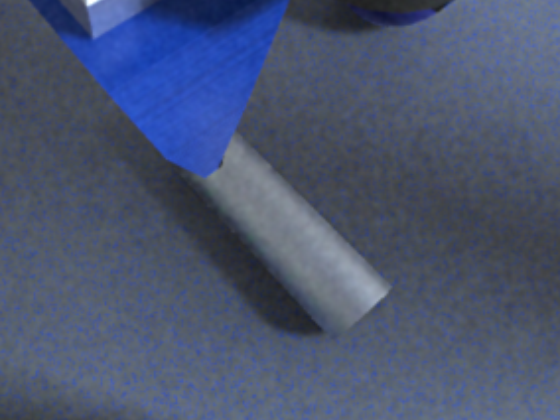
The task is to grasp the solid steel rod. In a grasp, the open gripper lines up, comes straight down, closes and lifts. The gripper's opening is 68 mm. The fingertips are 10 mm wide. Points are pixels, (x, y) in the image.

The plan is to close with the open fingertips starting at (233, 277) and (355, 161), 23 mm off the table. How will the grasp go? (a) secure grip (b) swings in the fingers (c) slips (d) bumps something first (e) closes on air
c
